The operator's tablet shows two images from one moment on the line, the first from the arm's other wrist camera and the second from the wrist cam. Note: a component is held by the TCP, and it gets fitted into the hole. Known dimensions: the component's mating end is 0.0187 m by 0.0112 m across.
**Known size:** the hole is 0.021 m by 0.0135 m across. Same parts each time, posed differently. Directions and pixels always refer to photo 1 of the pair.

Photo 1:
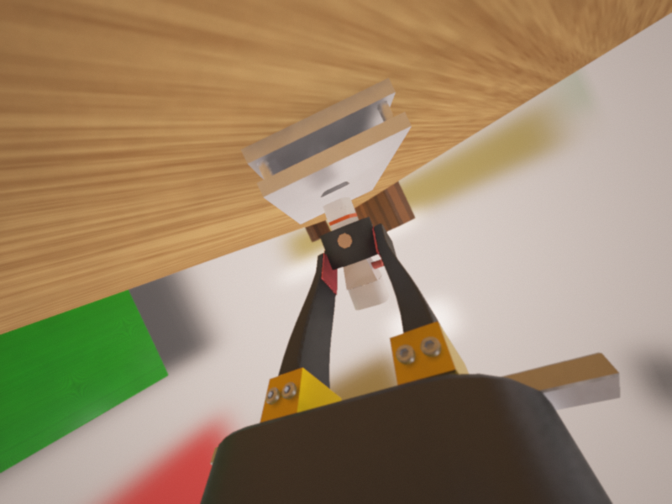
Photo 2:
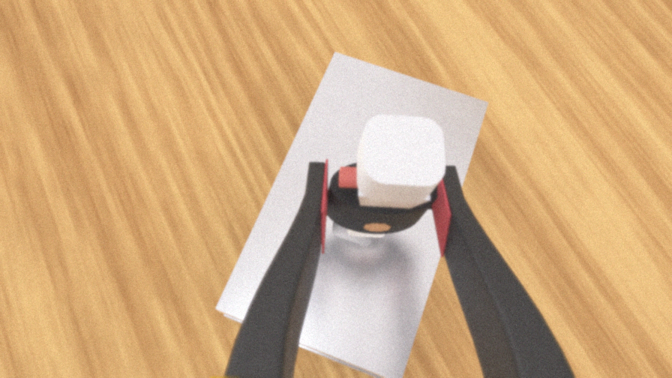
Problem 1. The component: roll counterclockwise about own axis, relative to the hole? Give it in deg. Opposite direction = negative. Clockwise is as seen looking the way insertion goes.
19
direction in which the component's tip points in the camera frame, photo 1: [-0.35, -0.93, 0.00]
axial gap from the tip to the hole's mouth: 8 mm

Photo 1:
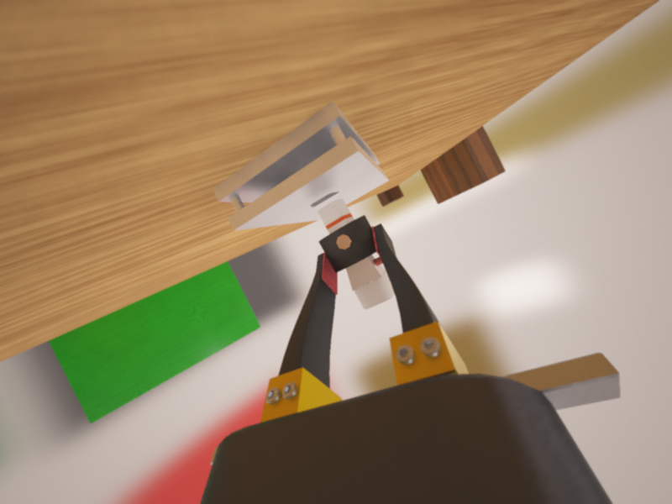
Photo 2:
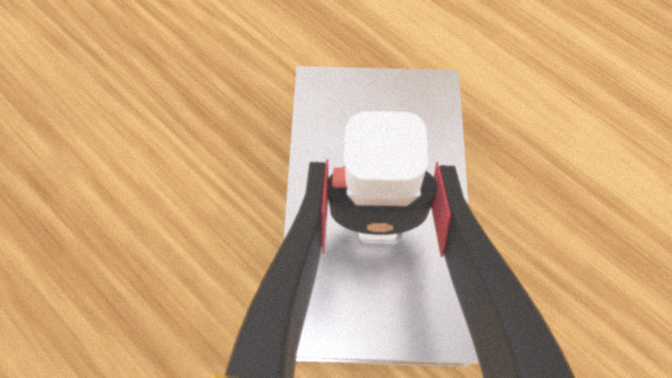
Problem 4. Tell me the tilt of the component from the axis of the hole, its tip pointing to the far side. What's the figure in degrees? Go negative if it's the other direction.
1
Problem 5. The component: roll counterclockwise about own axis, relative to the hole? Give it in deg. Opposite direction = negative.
0
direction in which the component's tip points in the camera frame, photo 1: [-0.48, -0.88, 0.02]
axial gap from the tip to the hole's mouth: 5 mm

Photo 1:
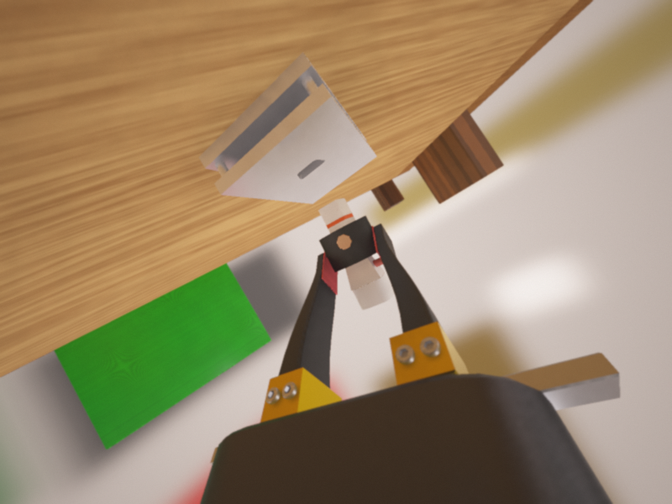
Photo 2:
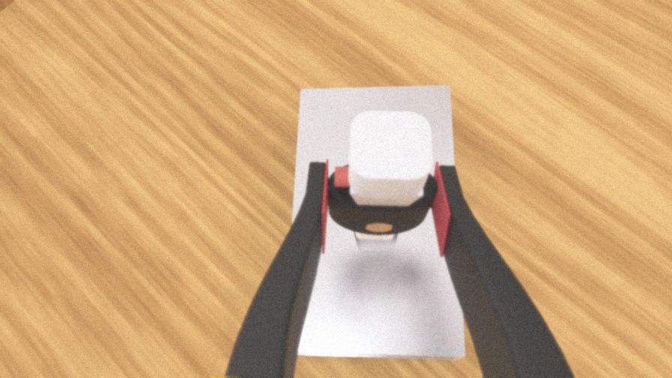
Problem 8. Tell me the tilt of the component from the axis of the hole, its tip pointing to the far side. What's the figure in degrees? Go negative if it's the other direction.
-3
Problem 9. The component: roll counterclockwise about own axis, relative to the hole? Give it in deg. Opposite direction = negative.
0
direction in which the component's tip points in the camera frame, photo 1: [-0.45, -0.89, 0.00]
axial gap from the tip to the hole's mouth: 28 mm

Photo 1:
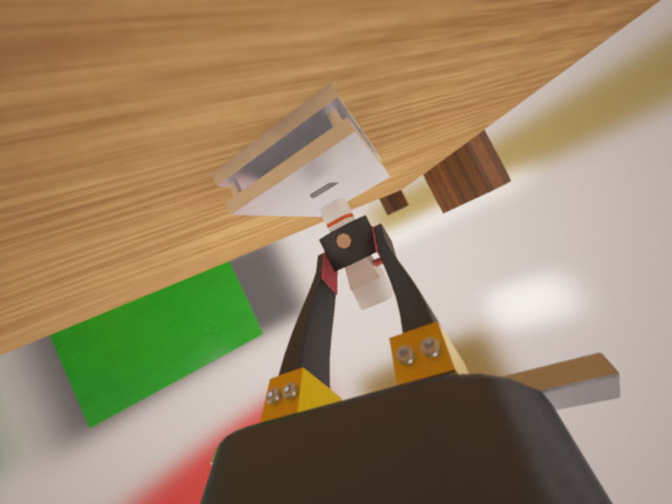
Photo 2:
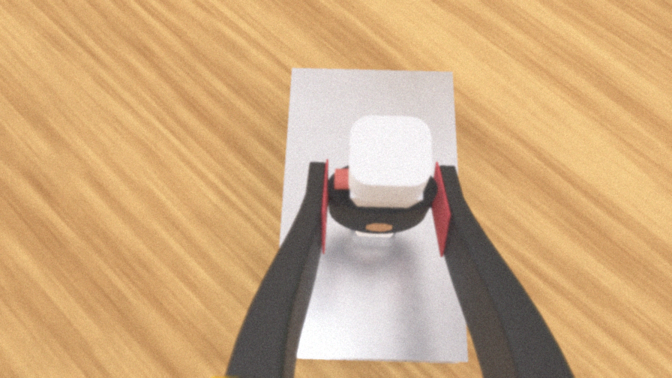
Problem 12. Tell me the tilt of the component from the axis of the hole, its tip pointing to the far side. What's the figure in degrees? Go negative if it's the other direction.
0
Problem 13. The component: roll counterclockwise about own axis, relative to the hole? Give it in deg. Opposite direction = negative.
0
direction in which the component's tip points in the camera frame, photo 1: [-0.44, -0.90, 0.04]
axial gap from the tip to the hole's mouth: 11 mm
